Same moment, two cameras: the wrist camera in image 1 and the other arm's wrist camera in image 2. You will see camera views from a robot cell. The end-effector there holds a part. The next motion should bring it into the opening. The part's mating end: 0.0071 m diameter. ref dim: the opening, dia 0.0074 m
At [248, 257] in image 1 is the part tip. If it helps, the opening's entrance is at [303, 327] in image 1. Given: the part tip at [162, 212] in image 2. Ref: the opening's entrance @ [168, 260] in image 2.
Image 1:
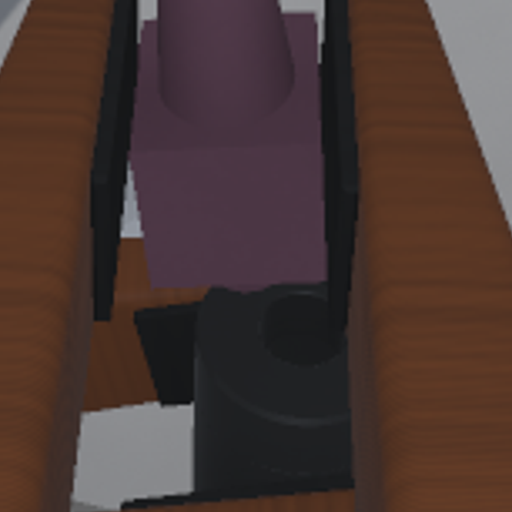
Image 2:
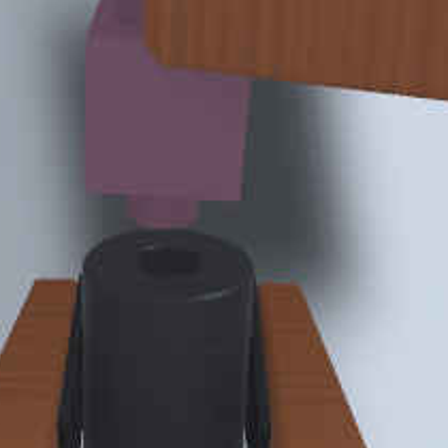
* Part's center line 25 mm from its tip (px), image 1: [220, 29]
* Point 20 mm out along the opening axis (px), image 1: [316, 153]
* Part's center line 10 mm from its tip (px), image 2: [167, 119]
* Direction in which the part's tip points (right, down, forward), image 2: [-0.05, 0.91, 0.42]
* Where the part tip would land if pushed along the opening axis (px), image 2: [160, 280]
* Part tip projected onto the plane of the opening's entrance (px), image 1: [245, 319]
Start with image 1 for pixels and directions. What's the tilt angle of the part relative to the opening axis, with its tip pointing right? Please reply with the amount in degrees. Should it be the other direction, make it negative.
6
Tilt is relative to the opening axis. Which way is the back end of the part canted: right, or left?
It's canted left.
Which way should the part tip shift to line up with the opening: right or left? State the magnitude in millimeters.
Right, 4.9 mm
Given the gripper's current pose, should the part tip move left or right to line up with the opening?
Right
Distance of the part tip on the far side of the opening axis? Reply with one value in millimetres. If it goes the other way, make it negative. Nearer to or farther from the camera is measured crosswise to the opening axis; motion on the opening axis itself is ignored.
0.4
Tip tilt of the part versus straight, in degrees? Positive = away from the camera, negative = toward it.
+2°
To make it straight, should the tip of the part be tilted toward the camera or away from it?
The tip should be tilted 2° toward the camera.
